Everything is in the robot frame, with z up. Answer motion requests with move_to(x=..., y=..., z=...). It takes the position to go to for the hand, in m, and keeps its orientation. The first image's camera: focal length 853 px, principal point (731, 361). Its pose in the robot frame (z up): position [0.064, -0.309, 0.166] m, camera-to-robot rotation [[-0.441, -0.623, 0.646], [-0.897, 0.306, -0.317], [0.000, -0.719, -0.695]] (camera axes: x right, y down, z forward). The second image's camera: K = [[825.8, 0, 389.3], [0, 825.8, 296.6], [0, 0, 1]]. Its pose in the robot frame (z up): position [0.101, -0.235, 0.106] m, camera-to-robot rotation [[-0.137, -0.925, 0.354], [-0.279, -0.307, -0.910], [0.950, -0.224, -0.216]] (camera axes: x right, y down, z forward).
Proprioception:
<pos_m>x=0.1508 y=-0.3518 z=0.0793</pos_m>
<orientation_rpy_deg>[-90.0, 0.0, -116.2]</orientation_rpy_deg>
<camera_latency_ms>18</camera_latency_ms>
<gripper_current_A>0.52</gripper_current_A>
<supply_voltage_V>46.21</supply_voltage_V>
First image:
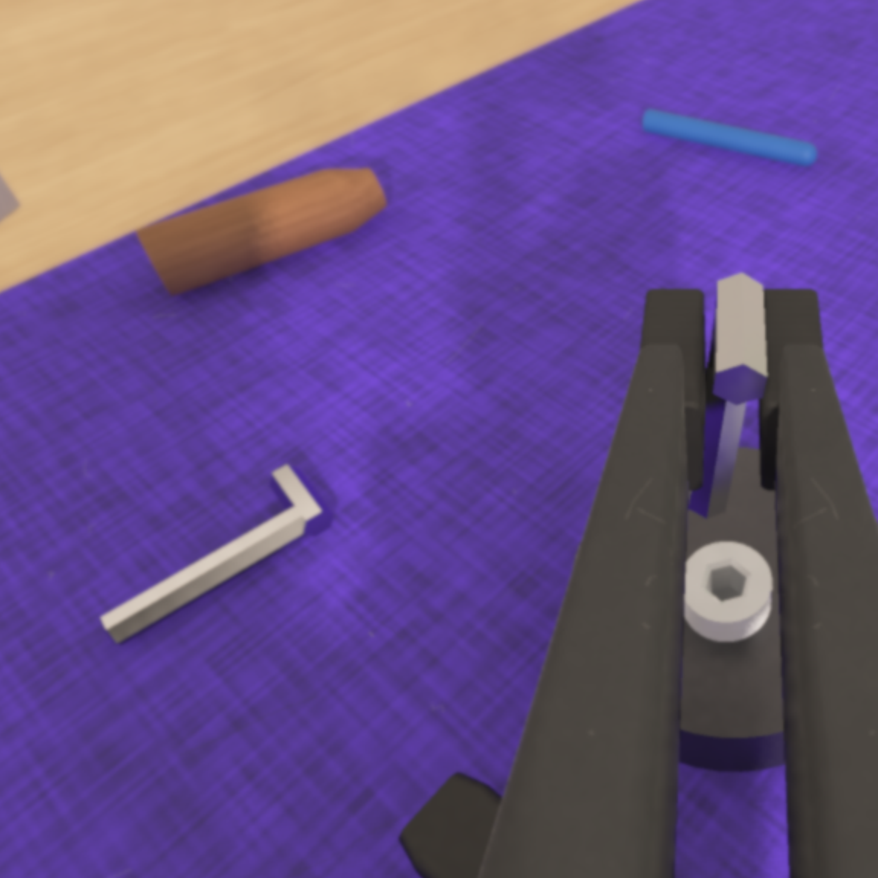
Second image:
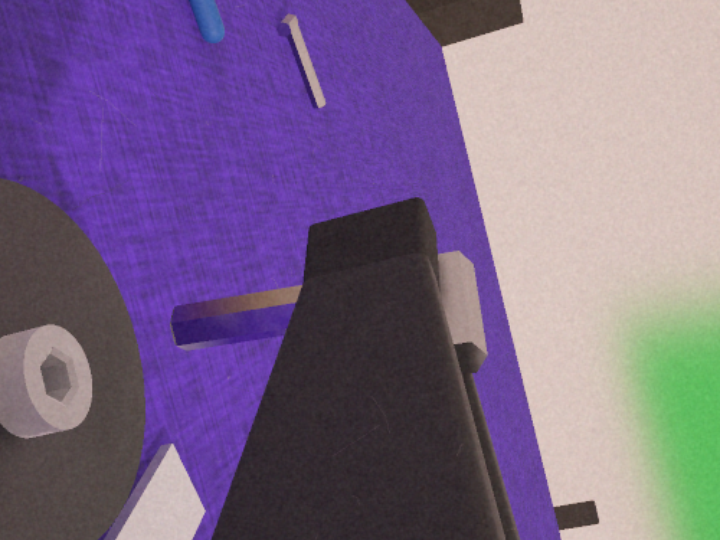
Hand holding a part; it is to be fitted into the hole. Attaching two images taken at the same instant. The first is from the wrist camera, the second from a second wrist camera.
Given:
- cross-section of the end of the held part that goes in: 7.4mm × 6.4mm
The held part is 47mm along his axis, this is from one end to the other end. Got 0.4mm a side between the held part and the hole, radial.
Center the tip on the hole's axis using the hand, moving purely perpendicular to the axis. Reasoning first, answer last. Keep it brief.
Now at x=0.1508 y=-0.3518 z=0.0793
Move by x=-0.0023 y=-0.0024 z=0.0000
x: 0.1508 - 0.0023 = 0.1485
y: -0.3518 - 0.0024 = -0.3542
z: 0.0793 + 0.0000 = 0.0793
=> move_to(x=0.1485, y=-0.3542, z=0.0793)
